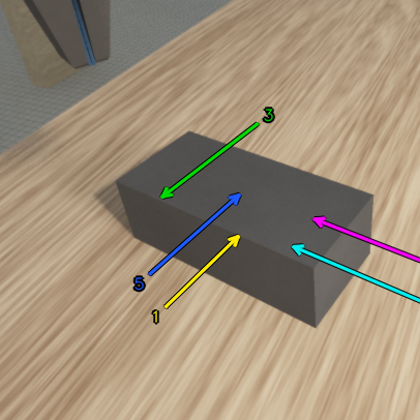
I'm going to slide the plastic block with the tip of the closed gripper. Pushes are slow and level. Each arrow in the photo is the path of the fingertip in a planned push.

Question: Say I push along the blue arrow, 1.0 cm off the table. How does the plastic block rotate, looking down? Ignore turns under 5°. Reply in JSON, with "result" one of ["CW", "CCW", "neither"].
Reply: {"result": "CW"}
